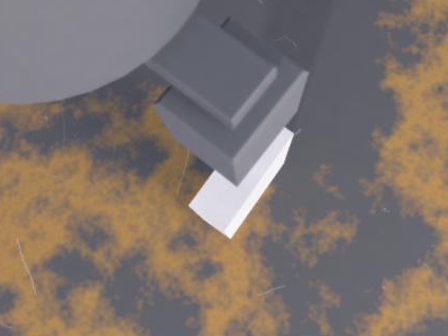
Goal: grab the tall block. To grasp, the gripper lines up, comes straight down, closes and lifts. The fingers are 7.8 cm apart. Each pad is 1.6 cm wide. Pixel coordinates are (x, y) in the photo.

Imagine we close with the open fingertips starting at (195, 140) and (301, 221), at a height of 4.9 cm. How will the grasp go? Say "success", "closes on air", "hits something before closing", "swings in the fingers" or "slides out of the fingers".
success
